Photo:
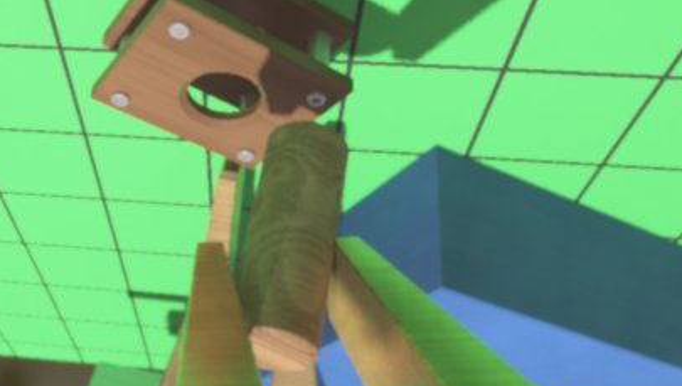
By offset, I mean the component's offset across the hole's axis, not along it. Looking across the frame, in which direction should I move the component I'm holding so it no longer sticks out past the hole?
To the left.
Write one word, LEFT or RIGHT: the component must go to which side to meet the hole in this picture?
LEFT
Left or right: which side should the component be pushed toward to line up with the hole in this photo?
left
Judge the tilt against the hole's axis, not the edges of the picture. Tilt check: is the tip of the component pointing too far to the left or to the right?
right
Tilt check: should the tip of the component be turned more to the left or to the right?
left
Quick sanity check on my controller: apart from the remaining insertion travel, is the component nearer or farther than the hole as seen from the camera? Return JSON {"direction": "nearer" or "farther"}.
{"direction": "nearer"}
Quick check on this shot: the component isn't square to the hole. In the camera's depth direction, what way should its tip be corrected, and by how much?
Toward the camera, 2°
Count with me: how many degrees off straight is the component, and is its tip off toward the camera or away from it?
2 degrees, away from the camera.
